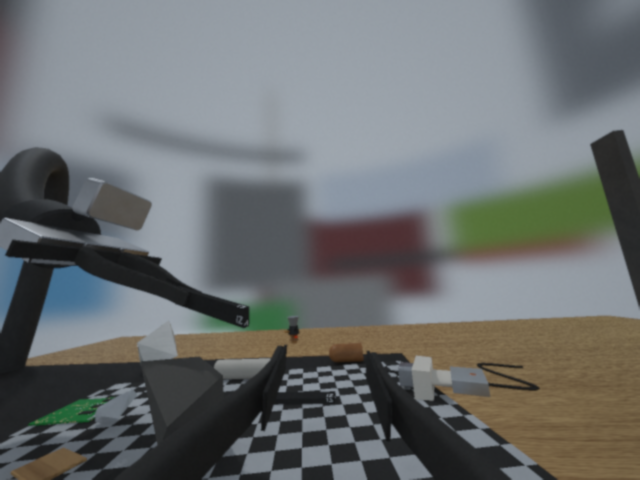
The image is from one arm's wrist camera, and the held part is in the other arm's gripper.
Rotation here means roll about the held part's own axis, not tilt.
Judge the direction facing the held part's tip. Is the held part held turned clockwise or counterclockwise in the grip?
counterclockwise
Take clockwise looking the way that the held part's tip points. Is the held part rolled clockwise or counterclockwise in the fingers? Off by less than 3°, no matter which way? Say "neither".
clockwise
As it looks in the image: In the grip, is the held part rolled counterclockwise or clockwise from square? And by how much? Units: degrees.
counterclockwise, 15°
